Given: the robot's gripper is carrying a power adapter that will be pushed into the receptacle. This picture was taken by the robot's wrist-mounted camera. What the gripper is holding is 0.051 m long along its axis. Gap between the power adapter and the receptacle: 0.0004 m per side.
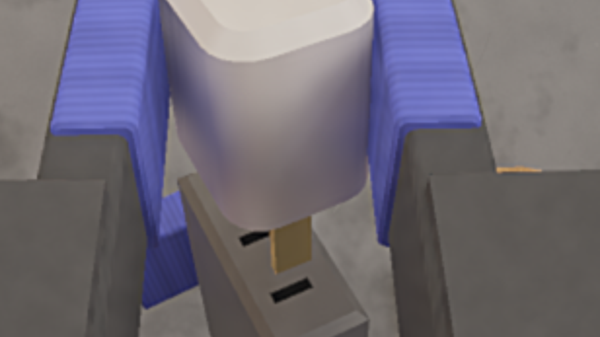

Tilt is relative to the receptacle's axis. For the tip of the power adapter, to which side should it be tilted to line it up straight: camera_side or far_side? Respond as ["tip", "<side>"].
["tip", "far_side"]
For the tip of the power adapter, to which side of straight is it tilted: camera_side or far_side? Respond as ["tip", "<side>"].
["tip", "camera_side"]
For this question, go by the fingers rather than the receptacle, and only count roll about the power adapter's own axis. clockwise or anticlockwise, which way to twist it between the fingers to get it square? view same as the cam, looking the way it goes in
clockwise
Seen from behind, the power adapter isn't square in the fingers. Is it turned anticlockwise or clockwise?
anticlockwise
